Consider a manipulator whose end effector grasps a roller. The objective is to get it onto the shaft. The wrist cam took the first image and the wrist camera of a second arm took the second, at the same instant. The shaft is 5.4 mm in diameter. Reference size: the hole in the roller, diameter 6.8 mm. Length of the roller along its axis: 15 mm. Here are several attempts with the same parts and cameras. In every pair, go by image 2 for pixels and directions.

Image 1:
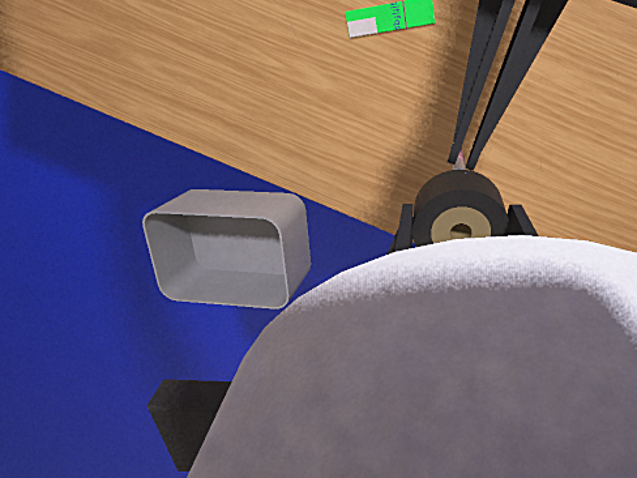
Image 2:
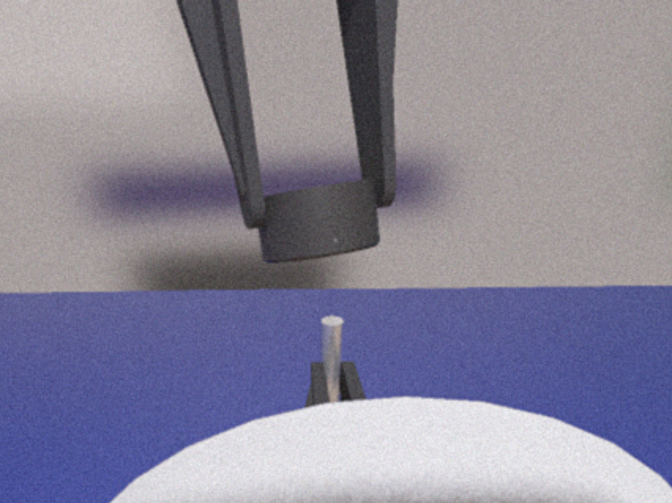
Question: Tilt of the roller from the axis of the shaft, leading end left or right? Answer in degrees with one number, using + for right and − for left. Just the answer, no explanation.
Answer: 9
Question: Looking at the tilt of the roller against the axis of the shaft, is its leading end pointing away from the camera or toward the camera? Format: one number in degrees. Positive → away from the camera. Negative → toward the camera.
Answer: -14
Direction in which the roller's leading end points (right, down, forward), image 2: [0.15, 0.95, 0.29]
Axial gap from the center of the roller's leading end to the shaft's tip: 14.3 mm

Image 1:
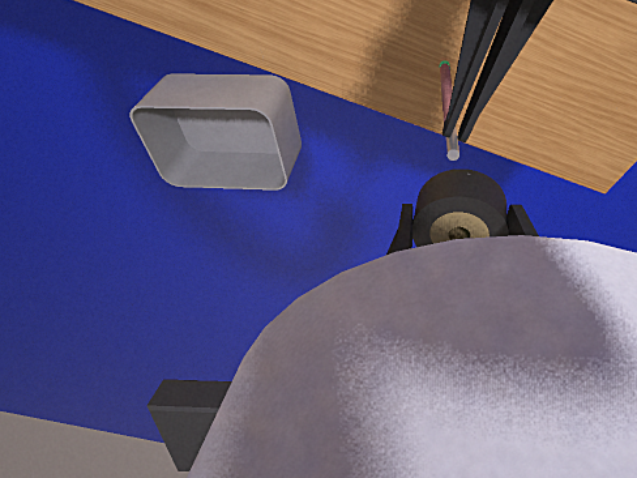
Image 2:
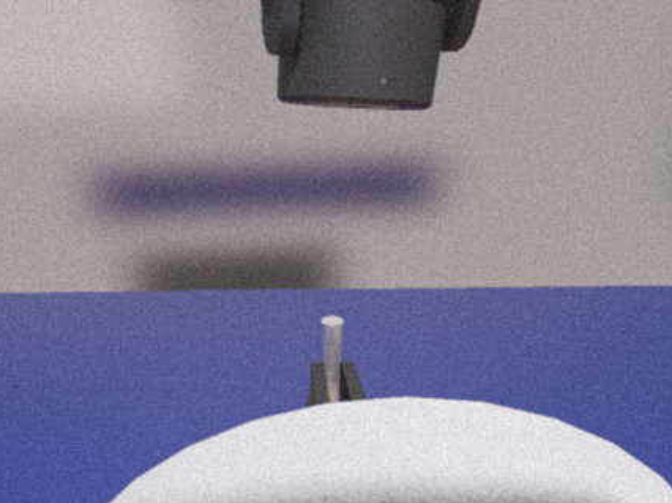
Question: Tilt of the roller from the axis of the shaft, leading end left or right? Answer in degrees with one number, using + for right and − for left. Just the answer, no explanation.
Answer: -3
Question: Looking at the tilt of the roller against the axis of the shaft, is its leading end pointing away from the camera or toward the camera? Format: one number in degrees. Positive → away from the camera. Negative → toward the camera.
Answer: -6
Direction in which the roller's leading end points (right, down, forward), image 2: [-0.05, 0.90, 0.43]
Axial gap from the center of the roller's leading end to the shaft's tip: 48.4 mm

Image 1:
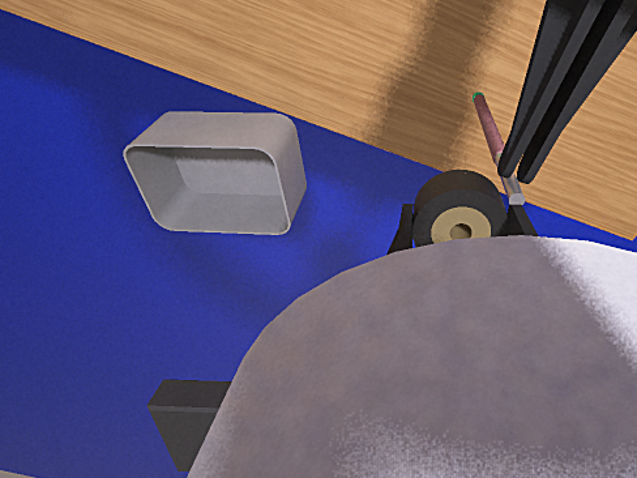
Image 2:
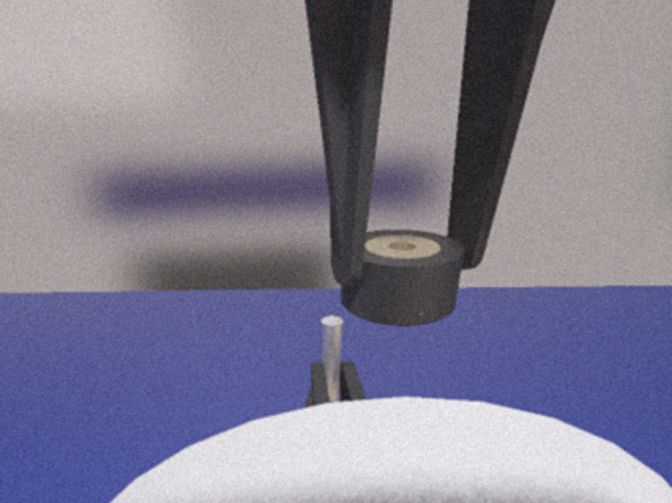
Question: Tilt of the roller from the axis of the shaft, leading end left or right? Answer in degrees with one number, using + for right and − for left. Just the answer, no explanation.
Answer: 0
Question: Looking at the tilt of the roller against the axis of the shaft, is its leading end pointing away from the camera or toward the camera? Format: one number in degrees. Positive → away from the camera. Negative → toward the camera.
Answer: 0
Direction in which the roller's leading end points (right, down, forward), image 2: [0.03, 0.85, 0.53]
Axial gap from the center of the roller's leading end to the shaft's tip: 0.8 mm

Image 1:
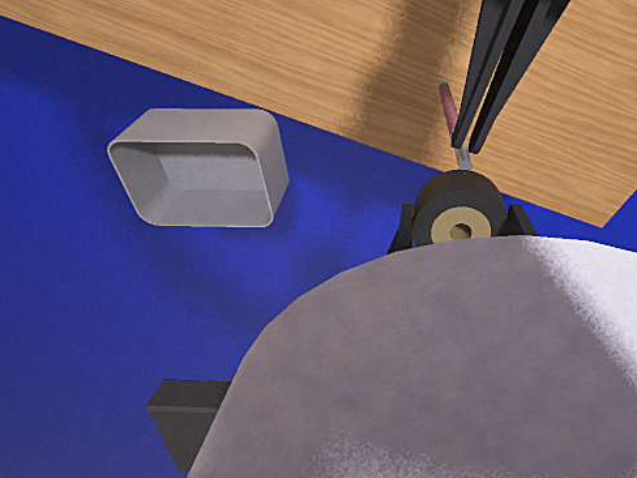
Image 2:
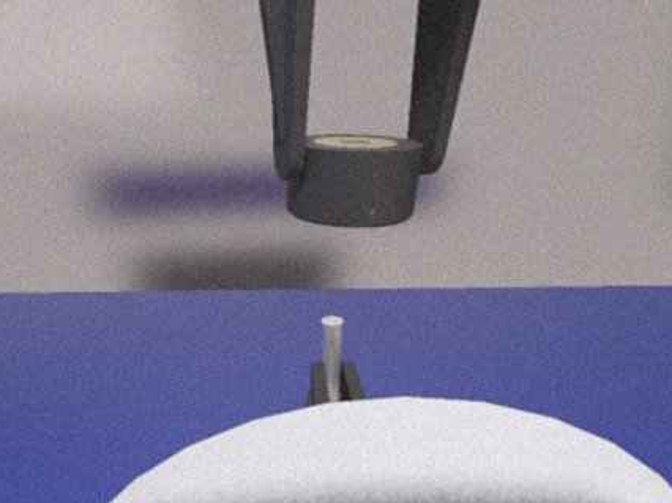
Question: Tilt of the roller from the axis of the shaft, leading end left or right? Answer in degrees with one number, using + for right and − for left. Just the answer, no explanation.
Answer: -2
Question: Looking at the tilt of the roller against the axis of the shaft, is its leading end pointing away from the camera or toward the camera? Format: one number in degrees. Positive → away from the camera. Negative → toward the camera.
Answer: -1
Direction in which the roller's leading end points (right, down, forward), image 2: [-0.02, 0.86, 0.51]
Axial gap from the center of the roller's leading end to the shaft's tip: 25.2 mm

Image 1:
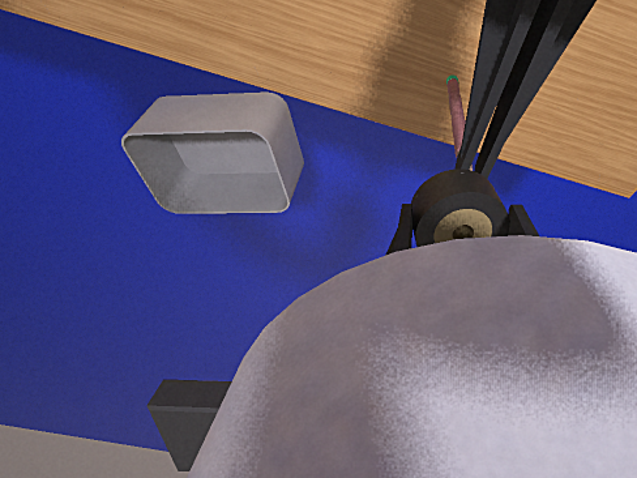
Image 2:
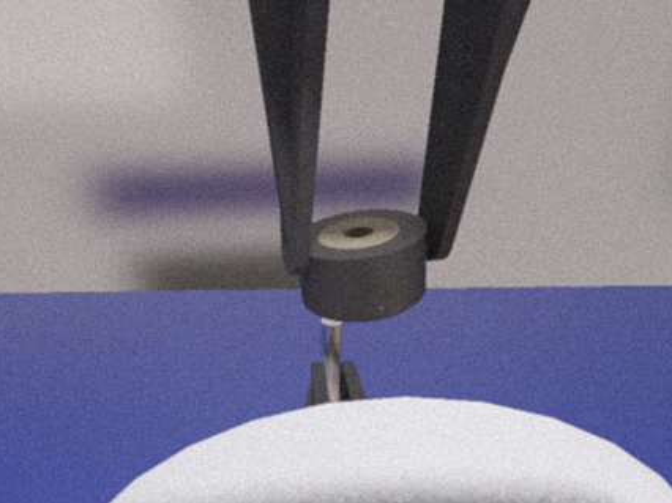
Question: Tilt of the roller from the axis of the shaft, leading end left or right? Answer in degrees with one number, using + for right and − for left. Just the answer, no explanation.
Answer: 8
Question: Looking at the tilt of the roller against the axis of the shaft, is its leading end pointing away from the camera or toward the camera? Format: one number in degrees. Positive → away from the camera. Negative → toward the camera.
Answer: 5
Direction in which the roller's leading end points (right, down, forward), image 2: [0.16, 0.81, 0.57]
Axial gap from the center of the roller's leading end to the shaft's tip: 7.8 mm

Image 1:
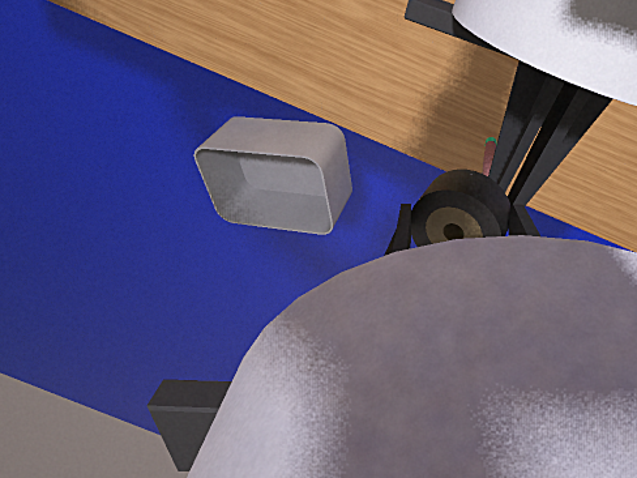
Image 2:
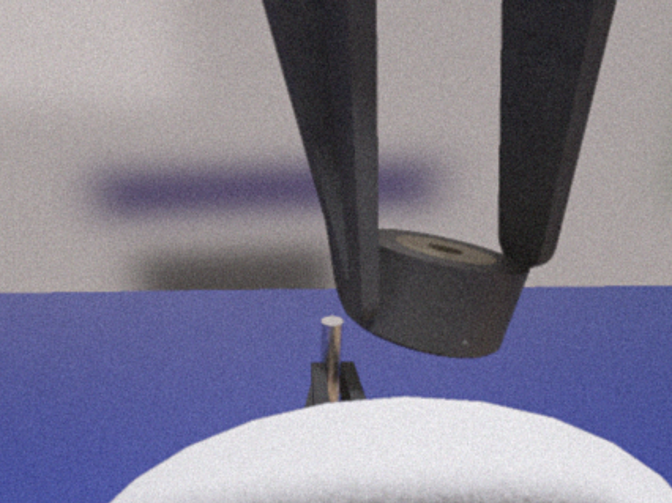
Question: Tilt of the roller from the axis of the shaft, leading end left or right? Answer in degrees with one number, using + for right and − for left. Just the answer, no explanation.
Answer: -10
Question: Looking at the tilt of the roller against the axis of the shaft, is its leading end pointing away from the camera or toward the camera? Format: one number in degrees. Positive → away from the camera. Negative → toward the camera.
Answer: -7
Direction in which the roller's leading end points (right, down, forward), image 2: [-0.17, 0.88, 0.44]
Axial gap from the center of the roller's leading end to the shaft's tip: 11.8 mm
